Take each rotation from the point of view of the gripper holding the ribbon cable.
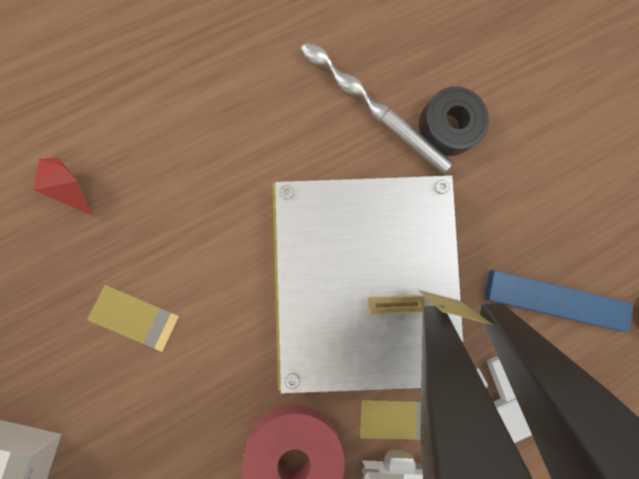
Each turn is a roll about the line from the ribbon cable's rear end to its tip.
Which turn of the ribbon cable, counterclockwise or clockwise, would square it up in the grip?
Counterclockwise
